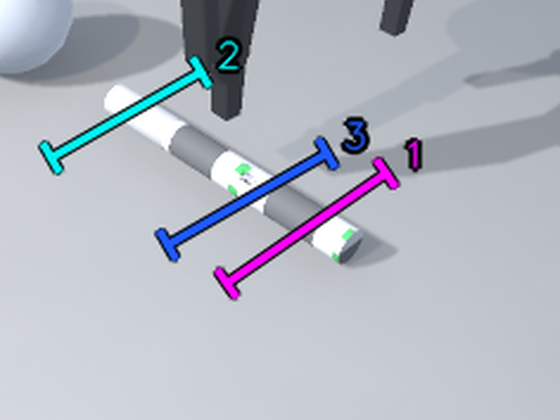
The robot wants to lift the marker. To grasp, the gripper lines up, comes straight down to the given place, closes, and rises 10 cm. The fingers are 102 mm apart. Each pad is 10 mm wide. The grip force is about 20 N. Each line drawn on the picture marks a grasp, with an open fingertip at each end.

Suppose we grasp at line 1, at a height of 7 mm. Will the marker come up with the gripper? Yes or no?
Yes
